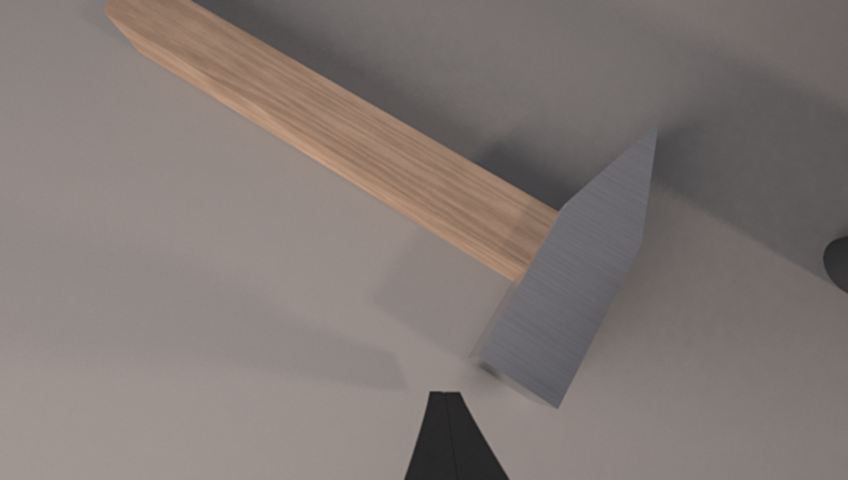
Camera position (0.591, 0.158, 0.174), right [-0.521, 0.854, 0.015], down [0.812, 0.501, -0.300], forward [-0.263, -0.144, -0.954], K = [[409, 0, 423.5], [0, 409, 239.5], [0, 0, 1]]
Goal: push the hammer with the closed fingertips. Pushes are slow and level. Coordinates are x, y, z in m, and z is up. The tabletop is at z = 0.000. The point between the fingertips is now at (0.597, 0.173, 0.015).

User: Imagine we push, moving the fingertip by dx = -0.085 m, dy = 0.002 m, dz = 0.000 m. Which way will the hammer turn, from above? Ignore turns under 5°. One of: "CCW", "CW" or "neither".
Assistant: neither

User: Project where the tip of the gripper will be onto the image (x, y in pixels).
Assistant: (551, 220)

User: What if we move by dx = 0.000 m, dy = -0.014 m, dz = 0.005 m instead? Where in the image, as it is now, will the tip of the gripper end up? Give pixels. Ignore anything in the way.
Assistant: (412, 384)

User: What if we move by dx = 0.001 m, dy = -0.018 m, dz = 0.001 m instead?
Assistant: (399, 378)

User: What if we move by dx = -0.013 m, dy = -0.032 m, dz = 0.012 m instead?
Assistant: (387, 323)

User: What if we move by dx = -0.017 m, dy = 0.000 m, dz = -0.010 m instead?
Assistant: (464, 364)

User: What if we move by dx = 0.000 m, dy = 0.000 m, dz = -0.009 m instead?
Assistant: (442, 403)
